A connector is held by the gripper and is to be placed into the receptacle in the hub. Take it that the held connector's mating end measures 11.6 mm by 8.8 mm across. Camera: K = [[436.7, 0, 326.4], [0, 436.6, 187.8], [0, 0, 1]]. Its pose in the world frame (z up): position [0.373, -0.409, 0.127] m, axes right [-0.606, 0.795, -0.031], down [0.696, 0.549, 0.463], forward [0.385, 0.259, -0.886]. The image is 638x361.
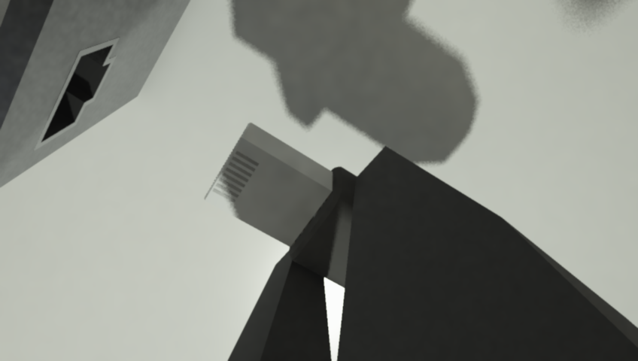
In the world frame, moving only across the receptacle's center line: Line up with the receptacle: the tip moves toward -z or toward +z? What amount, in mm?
+z, 7.8 mm
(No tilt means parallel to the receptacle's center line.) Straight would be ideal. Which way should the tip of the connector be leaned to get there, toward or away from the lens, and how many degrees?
Toward the lens, 2°
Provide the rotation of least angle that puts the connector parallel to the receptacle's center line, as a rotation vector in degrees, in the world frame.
[0, 0, -4]
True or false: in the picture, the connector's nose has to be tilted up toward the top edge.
True
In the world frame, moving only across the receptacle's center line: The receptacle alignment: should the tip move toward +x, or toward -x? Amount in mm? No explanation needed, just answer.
-x, 0.8 mm
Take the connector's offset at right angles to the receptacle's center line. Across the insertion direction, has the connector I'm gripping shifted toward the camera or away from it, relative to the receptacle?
It has shifted away from the camera.
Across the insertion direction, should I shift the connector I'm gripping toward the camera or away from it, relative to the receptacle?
I should shift it toward the camera.
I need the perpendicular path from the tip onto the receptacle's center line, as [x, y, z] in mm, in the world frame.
[-0.8, 0.0, 7.8]
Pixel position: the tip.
x=226, y=160
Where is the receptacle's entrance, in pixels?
x=77, y=92
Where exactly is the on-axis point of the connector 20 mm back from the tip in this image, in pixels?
x=339, y=225
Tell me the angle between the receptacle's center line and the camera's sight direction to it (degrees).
74°
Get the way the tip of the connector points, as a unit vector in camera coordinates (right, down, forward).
[-0.84, -0.50, -0.23]
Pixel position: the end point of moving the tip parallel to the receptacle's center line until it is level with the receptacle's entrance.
x=105, y=81
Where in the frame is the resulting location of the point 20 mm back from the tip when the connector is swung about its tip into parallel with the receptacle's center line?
x=334, y=230
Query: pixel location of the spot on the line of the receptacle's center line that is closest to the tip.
x=215, y=180
